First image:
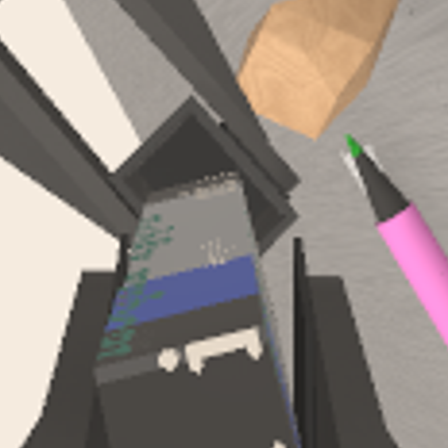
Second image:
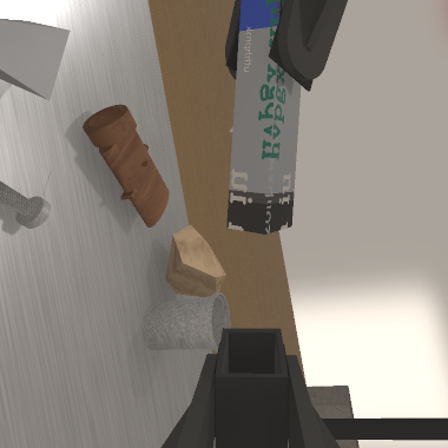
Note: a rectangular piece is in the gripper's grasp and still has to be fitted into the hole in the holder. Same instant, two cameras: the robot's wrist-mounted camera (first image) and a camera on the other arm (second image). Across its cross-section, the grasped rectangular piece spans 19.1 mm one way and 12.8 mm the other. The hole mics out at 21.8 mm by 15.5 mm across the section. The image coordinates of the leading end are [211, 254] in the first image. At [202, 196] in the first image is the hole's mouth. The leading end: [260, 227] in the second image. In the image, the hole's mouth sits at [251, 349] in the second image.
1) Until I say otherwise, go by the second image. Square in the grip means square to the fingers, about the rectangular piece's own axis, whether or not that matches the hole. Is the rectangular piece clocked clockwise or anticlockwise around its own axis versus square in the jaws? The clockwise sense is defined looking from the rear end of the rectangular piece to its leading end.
anticlockwise
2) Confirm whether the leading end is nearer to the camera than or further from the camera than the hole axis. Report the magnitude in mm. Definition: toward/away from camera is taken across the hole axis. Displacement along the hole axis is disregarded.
5 mm further
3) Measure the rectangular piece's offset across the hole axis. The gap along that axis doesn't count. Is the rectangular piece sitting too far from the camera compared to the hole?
Yes
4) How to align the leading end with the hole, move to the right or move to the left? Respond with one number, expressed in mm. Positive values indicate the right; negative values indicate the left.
-3
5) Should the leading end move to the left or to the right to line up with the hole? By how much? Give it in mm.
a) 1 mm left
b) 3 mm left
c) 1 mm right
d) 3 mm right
b
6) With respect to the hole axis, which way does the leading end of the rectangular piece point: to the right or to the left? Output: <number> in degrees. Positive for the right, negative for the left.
-3
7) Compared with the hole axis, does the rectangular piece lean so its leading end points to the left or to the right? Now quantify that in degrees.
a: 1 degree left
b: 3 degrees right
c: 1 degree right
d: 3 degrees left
d
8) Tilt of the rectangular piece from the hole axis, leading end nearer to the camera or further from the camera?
nearer
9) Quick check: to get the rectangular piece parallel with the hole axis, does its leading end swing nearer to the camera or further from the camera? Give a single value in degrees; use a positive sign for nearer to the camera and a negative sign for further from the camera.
-4
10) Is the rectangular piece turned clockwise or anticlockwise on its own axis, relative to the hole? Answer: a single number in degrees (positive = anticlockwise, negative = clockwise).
-29
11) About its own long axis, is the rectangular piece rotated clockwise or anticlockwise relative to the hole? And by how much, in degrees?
29 degrees clockwise
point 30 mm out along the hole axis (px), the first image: [201, 209]
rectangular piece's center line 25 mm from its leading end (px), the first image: [211, 296]
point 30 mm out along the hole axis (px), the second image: [252, 252]
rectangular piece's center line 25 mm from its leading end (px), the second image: [265, 146]
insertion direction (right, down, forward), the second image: [0.00, 1.00, 0.07]
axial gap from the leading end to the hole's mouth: 37 mm
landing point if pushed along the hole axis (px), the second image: [260, 341]
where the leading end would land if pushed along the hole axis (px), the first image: [210, 230]
